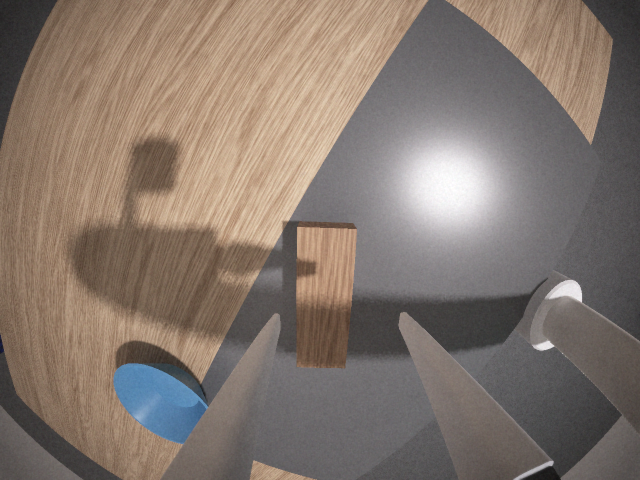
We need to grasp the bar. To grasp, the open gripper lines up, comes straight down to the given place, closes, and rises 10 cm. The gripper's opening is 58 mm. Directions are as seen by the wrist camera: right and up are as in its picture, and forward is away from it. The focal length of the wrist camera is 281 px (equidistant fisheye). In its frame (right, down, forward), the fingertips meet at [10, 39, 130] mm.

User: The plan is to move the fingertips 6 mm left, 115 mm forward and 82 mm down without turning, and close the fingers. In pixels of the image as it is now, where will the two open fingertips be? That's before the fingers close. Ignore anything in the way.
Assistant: [293, 368] and [354, 367]

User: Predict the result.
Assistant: The fingers miss it, and close on air.
